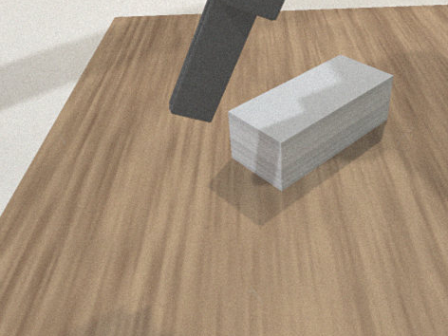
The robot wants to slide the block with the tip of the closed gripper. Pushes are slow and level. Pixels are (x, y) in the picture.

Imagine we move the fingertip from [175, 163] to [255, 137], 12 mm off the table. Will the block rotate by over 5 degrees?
No
